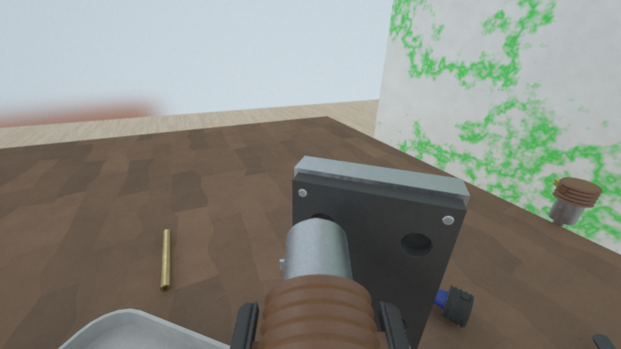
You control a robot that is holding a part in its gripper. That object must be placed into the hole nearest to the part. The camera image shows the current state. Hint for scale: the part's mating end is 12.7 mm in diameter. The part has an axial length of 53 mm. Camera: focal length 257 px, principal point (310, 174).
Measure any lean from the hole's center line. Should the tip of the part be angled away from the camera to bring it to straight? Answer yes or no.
yes
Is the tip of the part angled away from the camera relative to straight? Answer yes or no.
no
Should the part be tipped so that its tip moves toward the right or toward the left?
Its tip should move toward the right.
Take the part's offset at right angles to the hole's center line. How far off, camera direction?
6.5 mm too close to the camera.
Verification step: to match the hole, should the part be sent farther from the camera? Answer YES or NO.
YES
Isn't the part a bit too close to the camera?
Yes
